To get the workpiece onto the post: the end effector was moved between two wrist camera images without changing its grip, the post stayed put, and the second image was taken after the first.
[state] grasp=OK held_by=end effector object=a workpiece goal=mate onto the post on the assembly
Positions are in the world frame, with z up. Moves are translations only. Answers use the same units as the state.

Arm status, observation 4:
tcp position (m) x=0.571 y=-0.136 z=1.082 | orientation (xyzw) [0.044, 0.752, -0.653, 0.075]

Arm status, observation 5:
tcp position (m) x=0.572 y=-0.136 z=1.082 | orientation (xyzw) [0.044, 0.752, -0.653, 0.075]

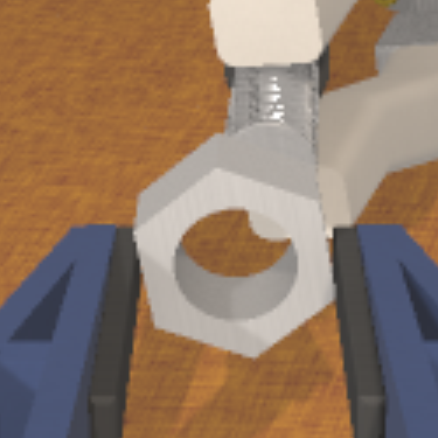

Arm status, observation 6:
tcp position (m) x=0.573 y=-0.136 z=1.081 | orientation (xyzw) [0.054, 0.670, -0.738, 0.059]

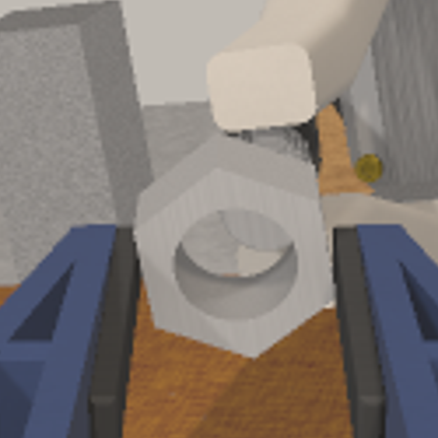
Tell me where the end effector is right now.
x=0.573 y=-0.136 z=1.081
